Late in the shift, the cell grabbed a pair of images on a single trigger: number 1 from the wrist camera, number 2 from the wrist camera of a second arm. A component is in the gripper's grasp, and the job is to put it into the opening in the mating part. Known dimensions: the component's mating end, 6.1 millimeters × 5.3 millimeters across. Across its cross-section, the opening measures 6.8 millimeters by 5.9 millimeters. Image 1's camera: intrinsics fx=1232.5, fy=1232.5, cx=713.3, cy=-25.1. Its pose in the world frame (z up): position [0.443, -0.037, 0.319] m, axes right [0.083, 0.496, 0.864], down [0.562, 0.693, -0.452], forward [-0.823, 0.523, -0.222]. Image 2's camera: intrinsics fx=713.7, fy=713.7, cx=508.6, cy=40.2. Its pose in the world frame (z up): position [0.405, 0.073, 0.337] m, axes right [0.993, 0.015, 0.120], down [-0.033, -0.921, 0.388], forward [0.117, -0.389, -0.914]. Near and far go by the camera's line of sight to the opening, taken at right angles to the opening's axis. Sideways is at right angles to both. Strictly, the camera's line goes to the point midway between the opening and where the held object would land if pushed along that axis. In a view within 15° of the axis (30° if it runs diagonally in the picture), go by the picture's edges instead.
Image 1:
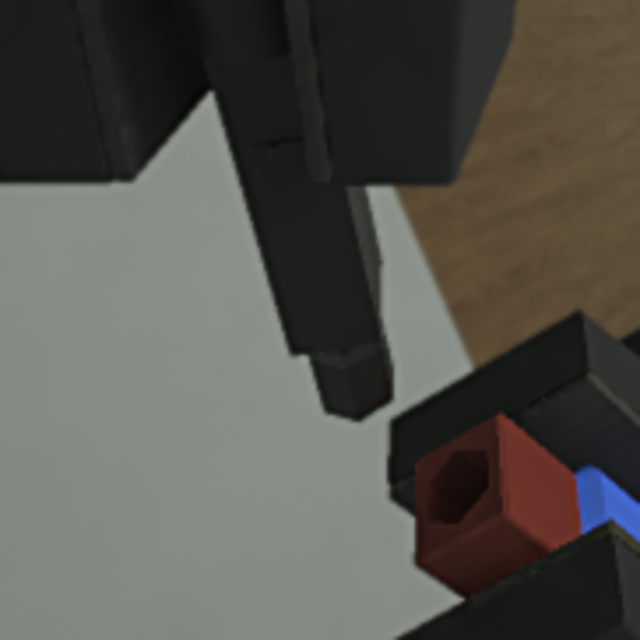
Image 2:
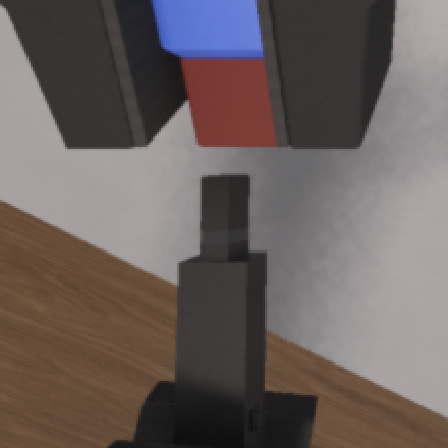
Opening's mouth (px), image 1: (457, 485)
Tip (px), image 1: (360, 392)
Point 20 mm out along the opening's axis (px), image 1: (283, 353)
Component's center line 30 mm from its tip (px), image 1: (284, 94)
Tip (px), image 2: (225, 175)
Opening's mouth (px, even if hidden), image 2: (253, 128)
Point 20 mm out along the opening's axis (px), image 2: (275, 266)
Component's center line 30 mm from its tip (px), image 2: (220, 430)
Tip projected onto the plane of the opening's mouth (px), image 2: (214, 115)
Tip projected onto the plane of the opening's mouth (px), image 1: (426, 443)
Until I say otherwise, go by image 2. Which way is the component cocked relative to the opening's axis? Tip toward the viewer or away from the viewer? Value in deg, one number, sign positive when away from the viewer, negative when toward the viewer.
28
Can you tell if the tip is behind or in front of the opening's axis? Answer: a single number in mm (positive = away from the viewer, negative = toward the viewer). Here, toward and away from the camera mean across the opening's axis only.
5.0
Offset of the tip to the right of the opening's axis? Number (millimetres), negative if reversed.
-4.0
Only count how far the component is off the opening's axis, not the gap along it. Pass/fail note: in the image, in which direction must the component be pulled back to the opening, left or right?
Right
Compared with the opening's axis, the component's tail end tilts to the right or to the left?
Left
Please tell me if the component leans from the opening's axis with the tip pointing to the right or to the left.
Right
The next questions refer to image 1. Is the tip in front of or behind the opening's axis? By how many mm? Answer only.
Behind, 6.3 mm
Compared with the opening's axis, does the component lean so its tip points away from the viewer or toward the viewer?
Away
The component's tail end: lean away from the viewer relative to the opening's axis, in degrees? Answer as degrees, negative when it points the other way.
-20
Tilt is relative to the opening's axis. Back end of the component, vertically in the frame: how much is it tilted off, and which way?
22°, up
